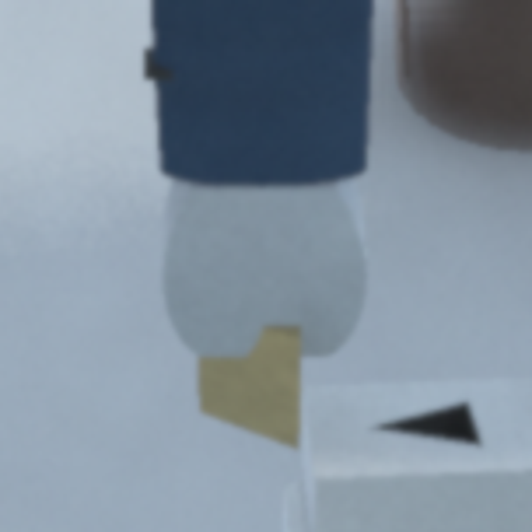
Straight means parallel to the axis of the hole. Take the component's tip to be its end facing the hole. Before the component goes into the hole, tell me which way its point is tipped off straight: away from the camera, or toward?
Away

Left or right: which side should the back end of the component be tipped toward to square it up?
Left

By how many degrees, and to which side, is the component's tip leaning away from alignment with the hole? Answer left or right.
2 degrees, left

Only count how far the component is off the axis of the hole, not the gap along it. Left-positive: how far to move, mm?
-12.1 mm

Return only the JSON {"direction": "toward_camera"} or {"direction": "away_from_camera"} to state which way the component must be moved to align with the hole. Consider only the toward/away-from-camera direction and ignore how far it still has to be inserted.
{"direction": "away_from_camera"}

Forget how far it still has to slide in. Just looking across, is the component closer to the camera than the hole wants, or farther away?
closer

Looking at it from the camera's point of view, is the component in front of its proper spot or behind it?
front
